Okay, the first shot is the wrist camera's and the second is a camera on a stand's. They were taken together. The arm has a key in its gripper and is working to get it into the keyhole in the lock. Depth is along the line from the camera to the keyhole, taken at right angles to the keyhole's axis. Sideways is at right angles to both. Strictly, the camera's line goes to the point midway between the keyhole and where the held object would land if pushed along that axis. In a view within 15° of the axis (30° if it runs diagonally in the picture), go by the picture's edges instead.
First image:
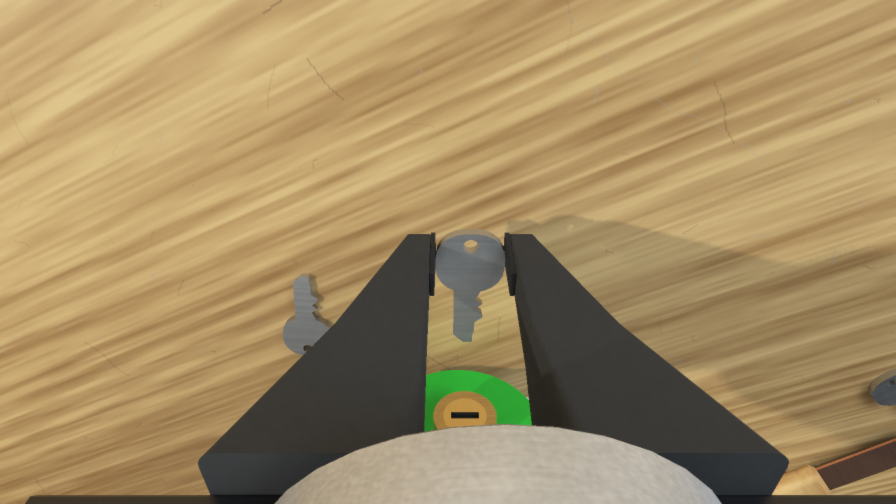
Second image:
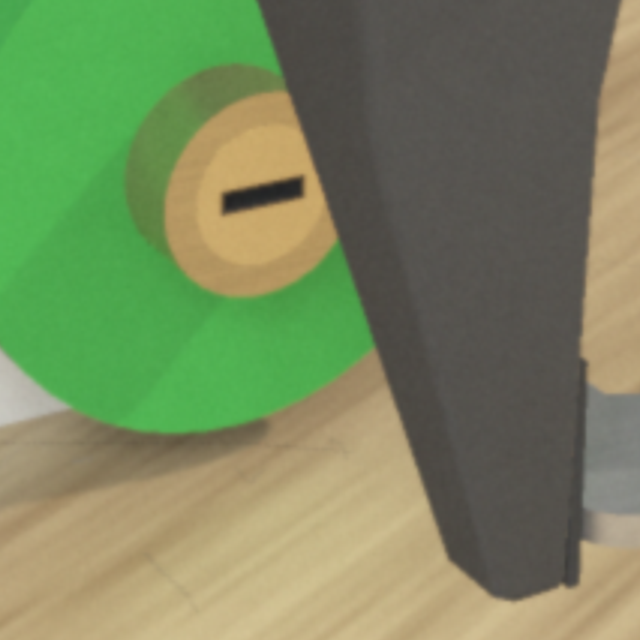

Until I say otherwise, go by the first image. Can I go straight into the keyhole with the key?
Yes. It's lined up and straight, so slide it straight in.
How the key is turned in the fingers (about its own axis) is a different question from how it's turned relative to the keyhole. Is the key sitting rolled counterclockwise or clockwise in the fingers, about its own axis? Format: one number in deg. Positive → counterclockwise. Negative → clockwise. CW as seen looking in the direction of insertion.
0
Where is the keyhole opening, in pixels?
(464, 415)
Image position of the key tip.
(467, 340)
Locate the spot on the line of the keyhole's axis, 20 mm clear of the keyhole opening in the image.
(466, 372)
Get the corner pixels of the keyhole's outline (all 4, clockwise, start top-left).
(451, 412), (478, 412), (479, 418), (451, 418)
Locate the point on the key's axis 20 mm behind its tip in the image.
(469, 286)
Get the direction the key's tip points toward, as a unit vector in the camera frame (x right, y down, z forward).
[-0.01, 0.84, 0.54]
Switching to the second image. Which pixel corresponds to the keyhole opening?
(262, 195)
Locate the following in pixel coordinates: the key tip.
(444, 327)
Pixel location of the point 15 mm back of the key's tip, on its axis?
(538, 397)
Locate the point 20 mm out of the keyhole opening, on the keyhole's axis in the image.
(364, 270)
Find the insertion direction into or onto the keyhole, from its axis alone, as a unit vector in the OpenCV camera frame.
[-0.52, -0.26, 0.81]
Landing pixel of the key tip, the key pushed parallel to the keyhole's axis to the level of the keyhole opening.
(262, 193)
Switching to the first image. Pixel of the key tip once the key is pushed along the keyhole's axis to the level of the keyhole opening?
(465, 415)
